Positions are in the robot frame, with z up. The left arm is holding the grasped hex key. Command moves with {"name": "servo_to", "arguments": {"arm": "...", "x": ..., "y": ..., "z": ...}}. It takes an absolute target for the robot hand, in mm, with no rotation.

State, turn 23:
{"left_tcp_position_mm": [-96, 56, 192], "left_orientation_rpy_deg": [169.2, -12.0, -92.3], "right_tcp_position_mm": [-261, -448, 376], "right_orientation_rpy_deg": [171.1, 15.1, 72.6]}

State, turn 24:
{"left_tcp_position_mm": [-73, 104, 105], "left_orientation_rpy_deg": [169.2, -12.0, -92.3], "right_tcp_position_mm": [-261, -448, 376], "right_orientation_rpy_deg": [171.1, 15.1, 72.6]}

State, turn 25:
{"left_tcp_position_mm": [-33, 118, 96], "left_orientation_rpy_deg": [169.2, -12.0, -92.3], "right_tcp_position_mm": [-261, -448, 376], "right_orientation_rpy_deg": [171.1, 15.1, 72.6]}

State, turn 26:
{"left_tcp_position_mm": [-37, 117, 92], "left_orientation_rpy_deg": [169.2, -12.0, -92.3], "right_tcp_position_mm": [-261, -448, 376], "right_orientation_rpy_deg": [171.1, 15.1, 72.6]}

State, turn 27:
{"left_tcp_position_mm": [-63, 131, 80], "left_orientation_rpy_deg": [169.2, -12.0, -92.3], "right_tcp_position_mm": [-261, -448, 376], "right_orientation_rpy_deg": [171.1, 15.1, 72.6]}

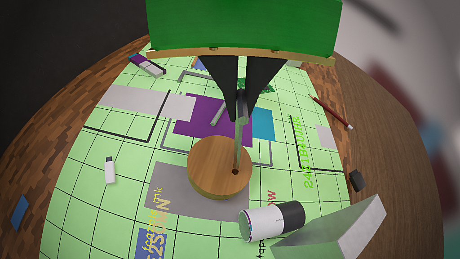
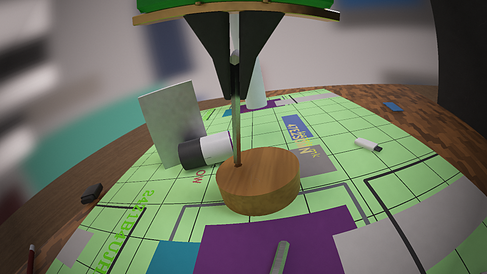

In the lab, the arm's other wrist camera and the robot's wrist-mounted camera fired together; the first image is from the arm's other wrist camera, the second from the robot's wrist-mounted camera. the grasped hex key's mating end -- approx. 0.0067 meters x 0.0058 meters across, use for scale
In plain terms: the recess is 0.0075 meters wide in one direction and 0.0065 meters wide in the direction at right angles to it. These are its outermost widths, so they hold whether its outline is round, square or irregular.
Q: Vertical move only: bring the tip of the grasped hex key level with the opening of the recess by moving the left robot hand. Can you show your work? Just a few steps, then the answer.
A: Now at [-63, 131, 80]
Move by [0, 0, -5]
x: -63 + 0 = -63
y: 131 + 0 = 131
z: 80 - 5 = 75
Answer: {"name": "servo_to", "arguments": {"arm": "left", "x": -63, "y": 131, "z": 75}}
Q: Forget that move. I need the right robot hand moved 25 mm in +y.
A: {"name": "servo_to", "arguments": {"arm": "right", "x": -261, "y": -423, "z": 376}}
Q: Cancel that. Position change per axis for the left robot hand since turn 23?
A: [33, 75, -112]
